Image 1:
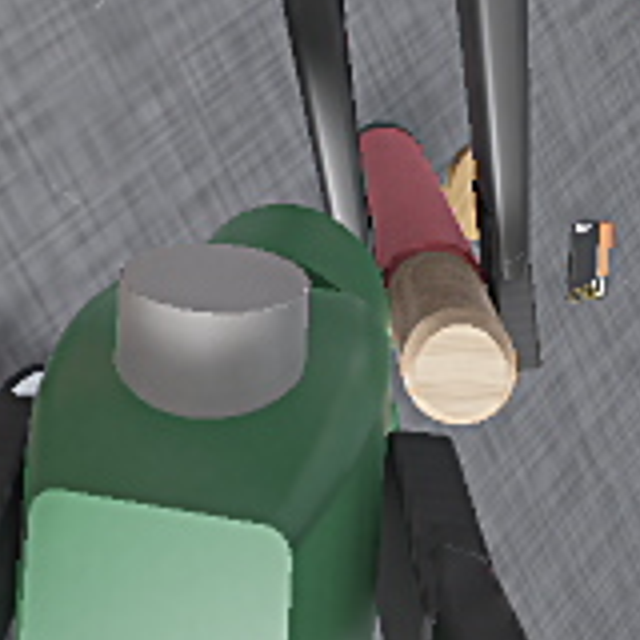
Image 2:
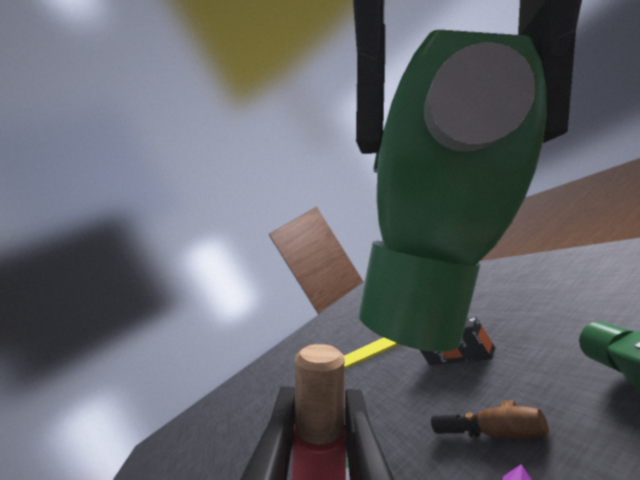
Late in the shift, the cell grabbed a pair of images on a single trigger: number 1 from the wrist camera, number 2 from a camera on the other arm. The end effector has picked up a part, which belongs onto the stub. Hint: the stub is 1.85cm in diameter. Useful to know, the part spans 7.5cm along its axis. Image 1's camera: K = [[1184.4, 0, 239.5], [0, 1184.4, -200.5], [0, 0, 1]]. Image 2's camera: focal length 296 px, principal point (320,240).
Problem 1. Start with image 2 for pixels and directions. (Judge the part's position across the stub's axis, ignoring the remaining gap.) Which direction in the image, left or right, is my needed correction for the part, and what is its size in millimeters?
Left, 28.1 mm
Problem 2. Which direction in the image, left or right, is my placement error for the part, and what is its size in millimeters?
Right, 28.1 mm
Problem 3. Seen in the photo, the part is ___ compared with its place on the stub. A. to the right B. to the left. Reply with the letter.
A
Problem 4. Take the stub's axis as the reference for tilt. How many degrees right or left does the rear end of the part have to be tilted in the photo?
10° left.
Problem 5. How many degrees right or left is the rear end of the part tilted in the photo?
10° right.
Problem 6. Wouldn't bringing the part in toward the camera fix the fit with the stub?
No
